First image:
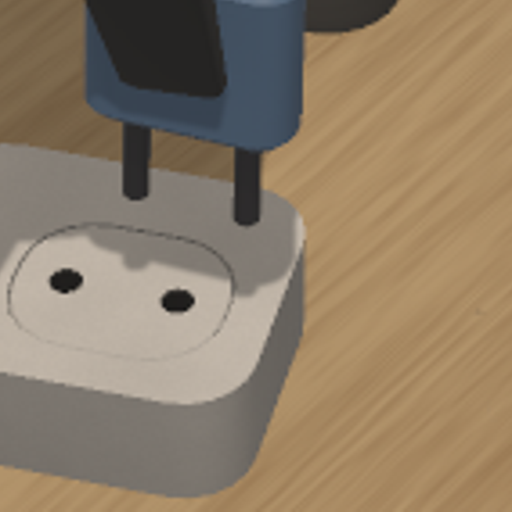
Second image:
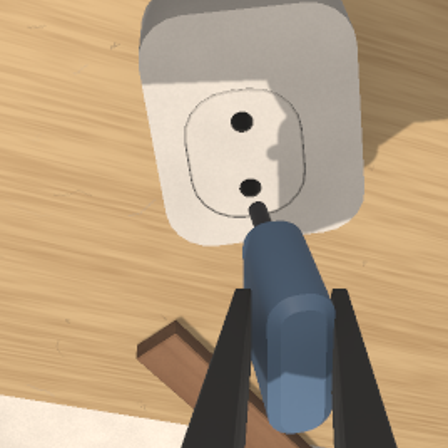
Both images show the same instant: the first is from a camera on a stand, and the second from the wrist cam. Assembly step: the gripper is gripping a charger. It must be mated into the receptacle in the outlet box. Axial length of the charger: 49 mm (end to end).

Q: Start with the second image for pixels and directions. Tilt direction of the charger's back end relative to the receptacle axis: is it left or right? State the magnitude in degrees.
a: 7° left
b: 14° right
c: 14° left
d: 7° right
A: d
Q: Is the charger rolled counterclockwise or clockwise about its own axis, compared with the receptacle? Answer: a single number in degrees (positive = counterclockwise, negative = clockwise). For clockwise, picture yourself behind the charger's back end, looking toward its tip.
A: -5
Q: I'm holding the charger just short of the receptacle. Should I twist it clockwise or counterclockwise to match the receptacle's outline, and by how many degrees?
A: Counterclockwise, 5 degrees.
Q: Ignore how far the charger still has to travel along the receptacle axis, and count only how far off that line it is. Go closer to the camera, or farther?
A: Closer.
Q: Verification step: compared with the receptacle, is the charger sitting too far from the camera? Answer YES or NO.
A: YES
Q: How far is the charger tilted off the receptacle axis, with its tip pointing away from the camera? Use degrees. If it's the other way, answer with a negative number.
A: 1
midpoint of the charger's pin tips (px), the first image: (191, 207)
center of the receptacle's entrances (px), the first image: (121, 291)
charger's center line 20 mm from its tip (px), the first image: (193, 106)
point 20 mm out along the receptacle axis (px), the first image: (119, 202)
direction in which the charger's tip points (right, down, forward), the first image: [-0.07, 0.88, 0.48]
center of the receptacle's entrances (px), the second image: (246, 155)
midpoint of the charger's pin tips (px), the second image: (257, 242)
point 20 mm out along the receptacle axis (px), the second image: (251, 196)
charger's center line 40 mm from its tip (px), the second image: (293, 345)
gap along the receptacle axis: 22 mm
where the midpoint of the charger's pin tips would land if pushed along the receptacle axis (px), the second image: (252, 196)
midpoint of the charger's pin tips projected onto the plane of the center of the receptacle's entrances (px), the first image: (192, 303)
